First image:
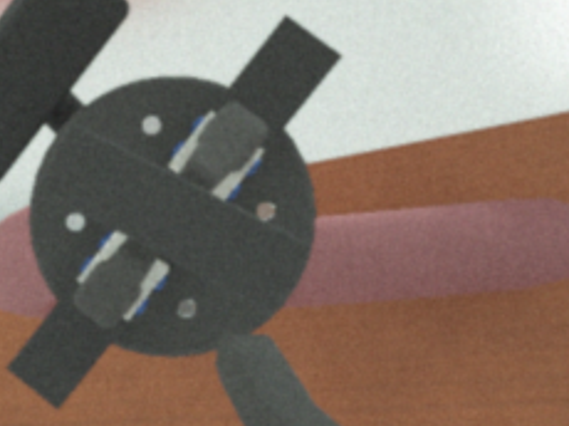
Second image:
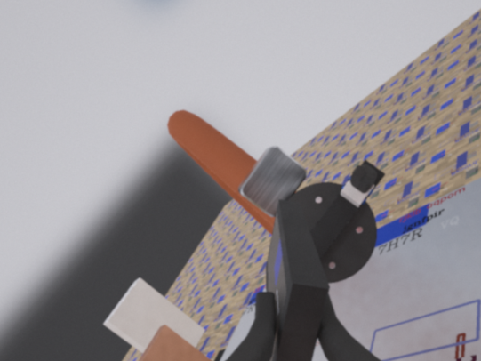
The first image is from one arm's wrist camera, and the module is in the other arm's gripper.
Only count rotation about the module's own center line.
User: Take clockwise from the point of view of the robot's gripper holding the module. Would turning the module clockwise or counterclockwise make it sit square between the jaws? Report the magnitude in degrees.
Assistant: 10° counterclockwise
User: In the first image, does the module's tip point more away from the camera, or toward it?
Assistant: Toward
